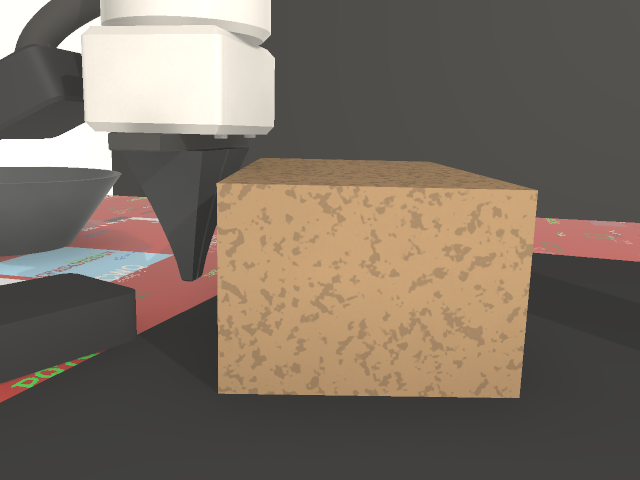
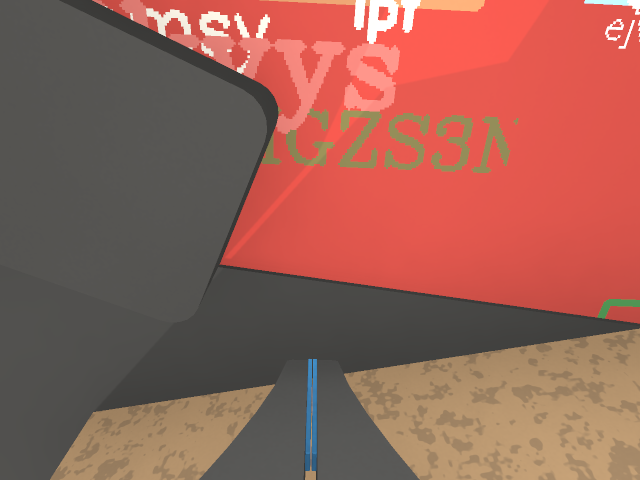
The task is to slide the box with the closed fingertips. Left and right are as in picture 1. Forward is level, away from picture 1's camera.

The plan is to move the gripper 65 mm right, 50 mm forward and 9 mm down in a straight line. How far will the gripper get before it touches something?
About 4 mm
